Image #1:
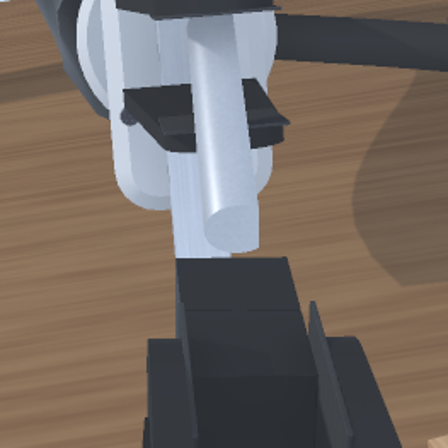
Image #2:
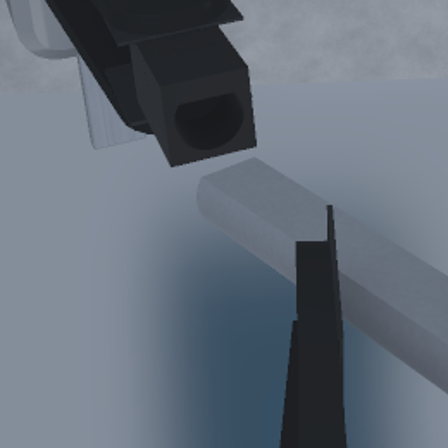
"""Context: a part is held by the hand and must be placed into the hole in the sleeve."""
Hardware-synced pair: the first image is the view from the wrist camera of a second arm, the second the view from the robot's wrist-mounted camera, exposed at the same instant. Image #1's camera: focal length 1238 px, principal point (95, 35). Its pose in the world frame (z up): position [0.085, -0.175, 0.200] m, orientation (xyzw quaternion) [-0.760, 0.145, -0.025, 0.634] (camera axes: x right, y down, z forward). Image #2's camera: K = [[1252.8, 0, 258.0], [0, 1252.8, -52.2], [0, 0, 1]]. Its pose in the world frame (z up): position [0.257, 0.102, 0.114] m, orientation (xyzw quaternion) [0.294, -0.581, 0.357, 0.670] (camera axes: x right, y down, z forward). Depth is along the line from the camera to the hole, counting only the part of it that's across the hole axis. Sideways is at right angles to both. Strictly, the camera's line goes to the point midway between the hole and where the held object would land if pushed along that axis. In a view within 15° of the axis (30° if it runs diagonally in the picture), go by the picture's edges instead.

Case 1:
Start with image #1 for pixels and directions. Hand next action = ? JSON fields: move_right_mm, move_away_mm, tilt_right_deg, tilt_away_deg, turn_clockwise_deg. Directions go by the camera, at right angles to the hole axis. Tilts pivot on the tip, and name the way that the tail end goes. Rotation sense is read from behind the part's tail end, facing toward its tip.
{"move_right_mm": -3.0, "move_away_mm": -4.8, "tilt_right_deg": -3, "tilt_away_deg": 18, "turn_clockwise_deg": -4}
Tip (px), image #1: (238, 229)
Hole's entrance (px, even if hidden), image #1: (230, 305)
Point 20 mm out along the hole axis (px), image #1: (216, 226)
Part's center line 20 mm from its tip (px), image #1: (228, 134)
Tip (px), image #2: (229, 187)
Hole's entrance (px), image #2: (209, 117)
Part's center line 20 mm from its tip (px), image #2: (326, 251)
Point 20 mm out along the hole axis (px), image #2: (248, 180)
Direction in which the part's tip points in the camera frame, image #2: [-0.58, -0.23, 0.78]
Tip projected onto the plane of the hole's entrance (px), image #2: (179, 100)
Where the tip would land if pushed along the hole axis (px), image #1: (260, 333)

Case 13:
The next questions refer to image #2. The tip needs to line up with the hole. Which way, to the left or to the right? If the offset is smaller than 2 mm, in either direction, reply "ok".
Right

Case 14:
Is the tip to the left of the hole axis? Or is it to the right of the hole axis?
Left
